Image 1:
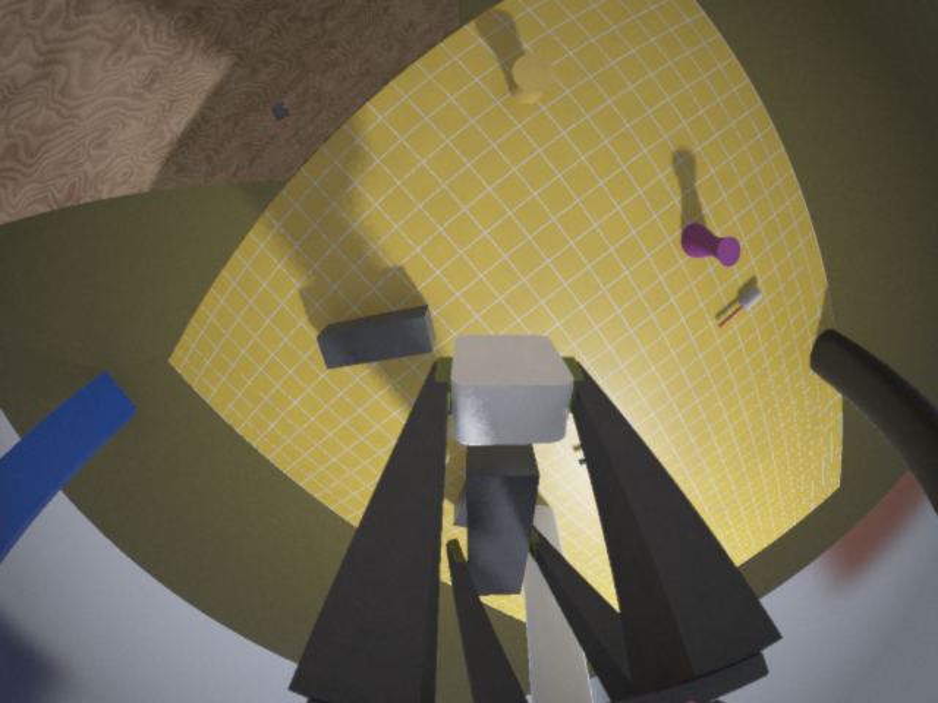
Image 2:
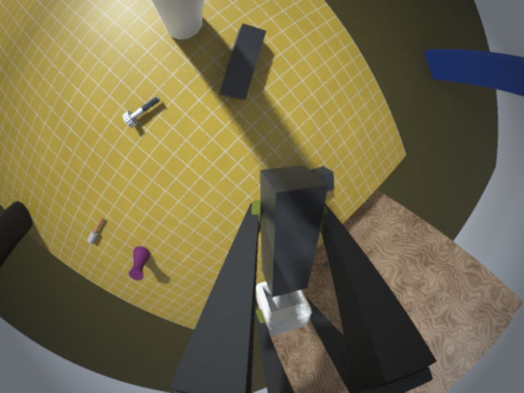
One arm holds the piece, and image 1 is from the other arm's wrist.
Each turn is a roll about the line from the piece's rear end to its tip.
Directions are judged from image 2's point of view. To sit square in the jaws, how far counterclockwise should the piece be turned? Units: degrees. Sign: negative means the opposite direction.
-17
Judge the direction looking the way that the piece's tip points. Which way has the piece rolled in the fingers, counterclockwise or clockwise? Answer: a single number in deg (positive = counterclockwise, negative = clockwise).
17
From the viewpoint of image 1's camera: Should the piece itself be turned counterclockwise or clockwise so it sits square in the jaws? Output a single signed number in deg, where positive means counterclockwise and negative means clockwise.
17
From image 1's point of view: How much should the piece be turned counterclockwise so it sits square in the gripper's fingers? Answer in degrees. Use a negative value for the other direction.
17
